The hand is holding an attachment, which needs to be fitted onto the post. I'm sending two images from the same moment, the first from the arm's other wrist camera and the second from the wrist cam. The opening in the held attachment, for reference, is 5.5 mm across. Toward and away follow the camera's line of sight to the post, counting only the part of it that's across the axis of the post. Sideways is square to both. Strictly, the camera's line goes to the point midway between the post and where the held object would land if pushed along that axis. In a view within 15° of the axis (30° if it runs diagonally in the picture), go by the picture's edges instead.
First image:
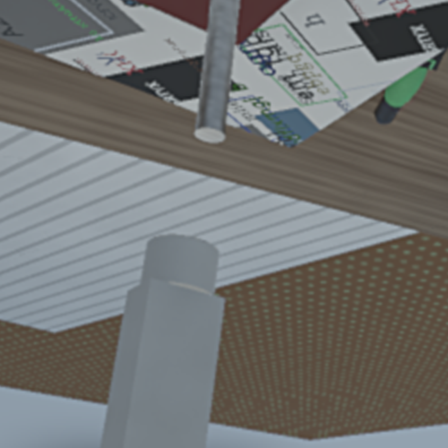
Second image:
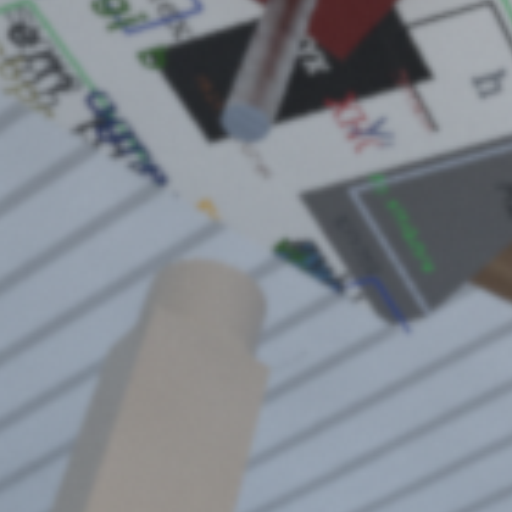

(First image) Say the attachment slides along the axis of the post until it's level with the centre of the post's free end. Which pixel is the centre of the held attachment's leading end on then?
(198,122)

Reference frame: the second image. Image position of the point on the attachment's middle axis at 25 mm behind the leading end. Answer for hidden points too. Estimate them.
(147,498)

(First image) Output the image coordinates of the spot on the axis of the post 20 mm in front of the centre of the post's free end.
(198,239)

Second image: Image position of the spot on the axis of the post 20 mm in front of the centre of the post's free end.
(200,244)

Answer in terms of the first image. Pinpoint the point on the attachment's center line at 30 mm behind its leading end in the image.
(156,429)

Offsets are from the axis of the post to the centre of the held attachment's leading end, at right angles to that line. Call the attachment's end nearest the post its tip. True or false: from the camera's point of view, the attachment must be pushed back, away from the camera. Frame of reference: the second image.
False

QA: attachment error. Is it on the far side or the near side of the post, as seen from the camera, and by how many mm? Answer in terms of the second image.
Far side, 3.7 mm

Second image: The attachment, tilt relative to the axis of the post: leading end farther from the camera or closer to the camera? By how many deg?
closer, 1°

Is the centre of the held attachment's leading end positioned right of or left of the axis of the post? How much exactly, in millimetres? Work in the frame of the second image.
right, 2.5 mm

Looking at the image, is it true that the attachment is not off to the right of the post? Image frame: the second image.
No

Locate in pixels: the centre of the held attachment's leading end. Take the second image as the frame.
(209,298)

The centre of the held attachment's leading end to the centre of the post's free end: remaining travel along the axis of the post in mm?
23.2 mm

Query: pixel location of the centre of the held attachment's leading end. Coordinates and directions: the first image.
(183,247)

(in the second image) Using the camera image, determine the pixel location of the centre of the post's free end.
(246,123)

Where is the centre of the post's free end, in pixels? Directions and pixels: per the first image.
(209,135)

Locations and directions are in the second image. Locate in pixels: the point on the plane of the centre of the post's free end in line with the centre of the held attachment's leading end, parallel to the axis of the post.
(259,155)

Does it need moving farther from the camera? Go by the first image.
Yes.

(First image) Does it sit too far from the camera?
No.
